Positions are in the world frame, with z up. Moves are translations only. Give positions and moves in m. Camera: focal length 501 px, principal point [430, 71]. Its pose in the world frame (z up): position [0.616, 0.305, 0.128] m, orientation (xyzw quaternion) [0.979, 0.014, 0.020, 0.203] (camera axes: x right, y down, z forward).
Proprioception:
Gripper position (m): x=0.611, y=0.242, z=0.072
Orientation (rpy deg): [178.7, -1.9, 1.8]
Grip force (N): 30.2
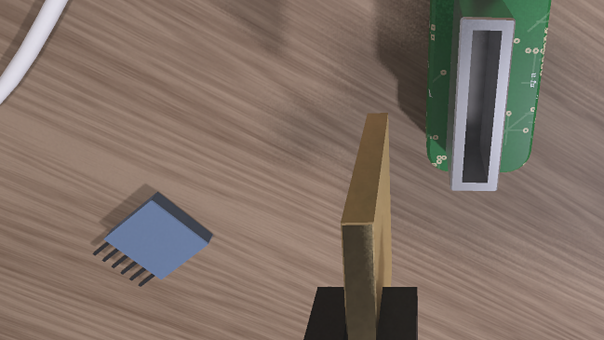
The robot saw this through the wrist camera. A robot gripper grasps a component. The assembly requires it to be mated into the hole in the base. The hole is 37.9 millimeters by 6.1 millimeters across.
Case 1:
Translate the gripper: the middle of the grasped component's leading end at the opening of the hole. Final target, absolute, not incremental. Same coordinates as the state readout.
x=0.632, y=0.255, z=0.060
